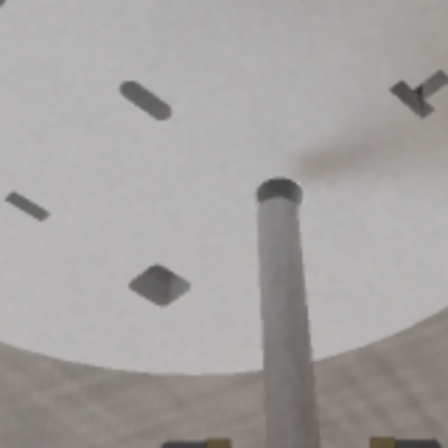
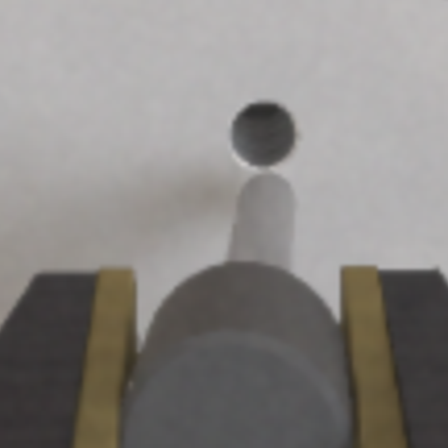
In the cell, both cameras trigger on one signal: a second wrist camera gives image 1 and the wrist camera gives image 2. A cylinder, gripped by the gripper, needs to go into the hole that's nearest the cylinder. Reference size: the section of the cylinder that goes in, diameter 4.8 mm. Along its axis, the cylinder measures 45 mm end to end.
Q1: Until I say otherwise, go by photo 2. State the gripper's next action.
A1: Swing the cylinder's back end 4° to the right, pivoting on its tip. Move the cylinder 3.9 mm toward the top of the picture. Then slide it straight in.
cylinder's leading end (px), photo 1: (277, 212)
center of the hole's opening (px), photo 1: (280, 197)
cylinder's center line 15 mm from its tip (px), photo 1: (284, 316)
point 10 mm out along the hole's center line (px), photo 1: (279, 257)
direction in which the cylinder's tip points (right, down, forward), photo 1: [-0.08, -0.63, 0.77]
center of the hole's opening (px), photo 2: (263, 135)
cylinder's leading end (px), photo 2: (267, 201)
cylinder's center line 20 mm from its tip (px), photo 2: (255, 283)
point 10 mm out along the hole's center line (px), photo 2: (266, 163)
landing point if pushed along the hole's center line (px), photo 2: (265, 180)
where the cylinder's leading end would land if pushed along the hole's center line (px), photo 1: (278, 173)
